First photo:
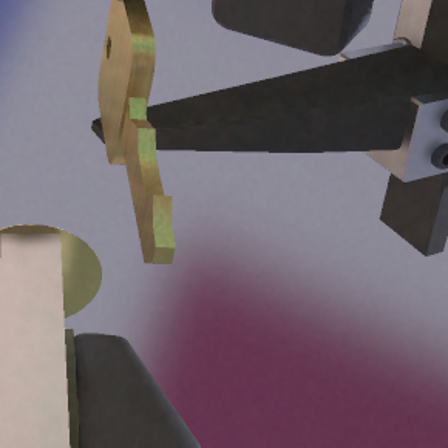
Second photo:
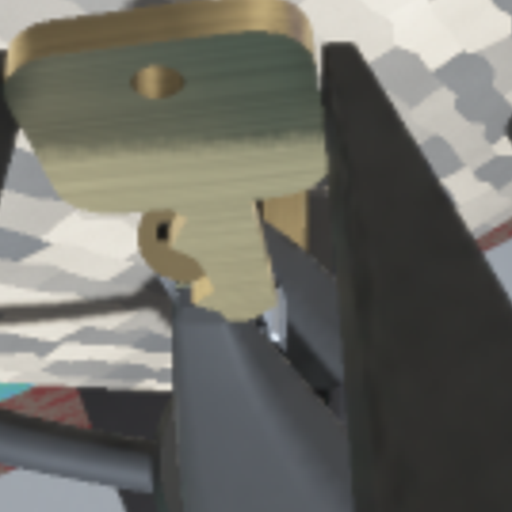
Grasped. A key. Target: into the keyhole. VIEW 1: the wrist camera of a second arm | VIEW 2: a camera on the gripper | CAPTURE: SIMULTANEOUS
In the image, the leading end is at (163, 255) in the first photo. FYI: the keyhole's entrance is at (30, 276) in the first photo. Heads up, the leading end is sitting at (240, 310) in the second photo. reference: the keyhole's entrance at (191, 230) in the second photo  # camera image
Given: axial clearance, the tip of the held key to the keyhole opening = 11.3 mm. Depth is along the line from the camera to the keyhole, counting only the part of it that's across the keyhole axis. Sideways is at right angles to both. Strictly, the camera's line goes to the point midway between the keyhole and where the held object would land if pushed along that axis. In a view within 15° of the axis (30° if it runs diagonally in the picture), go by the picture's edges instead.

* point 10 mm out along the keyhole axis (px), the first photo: (30, 207)
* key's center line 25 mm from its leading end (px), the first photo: (136, 128)
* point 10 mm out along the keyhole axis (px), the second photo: (175, 195)
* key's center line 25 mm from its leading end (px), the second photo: (204, 204)
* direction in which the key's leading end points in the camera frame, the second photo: [0.14, 0.60, 0.79]
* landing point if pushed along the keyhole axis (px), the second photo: (255, 344)
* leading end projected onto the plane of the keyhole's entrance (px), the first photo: (177, 335)

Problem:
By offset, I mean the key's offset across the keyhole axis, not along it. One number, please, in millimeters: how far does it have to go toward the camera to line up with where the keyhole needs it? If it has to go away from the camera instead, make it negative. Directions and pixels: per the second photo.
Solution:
-18.4 mm

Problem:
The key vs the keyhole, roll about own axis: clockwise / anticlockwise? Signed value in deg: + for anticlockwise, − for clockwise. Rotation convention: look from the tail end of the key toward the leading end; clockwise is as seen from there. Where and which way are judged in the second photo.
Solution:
6

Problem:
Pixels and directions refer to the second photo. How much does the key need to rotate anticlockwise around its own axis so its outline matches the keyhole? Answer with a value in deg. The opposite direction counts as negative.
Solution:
-6

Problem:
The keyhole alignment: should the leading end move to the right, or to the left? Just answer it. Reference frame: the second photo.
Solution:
left

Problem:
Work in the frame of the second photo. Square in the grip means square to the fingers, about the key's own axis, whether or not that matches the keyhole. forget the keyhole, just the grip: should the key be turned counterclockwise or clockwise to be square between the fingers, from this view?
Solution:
clockwise

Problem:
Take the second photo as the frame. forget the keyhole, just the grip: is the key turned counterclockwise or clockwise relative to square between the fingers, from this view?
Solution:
counterclockwise

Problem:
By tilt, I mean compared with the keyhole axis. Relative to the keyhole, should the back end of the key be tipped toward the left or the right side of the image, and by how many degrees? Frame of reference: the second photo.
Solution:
Toward the left side, 2 degrees

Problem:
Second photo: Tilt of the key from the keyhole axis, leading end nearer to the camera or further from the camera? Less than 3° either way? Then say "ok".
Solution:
ok
